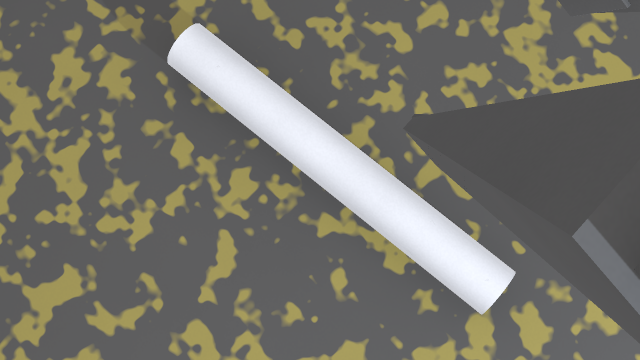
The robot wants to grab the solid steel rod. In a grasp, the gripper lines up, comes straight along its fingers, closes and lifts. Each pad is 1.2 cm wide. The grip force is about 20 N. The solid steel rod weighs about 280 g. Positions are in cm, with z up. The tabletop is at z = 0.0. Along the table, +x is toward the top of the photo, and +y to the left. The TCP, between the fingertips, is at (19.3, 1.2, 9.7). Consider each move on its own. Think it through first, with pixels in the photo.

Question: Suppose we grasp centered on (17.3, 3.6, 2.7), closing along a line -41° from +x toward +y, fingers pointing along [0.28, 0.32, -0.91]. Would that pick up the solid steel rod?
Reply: Open fingertips: (331, 255) and (425, 146)
Their height above the table: 2.7 cm
Way in: clear.
Between the pads: nothing. They close 0.6 cm short of it.
Answer: No.

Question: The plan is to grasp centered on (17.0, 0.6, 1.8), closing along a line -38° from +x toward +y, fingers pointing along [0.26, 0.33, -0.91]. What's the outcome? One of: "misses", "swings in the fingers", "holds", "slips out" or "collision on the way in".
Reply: Open fingertips: (426, 267) and (510, 157)
Their height above the table: 1.8 cm
Way in: clear.
The fingers overlap it by 0.3 cm from their tips.
They meet a corner or a slope.
That's too steep for friction to hold.
Answer: slips out

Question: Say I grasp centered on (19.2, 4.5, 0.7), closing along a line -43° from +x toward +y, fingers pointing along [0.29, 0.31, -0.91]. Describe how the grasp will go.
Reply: Open fingertips: (302, 205) and (394, 109)
Their height above the table: 0.7 cm
Way in: clear.
The fingers overlap it by 1.5 cm from their tips.
Width at the pads: 1.8 cm
Once gripped, the pads press on it head-on.
Weight: about 280 g
Center of mass: (336, 164)
The pads can hold that.
Answer: It's held firmly, and lifts cleanly.
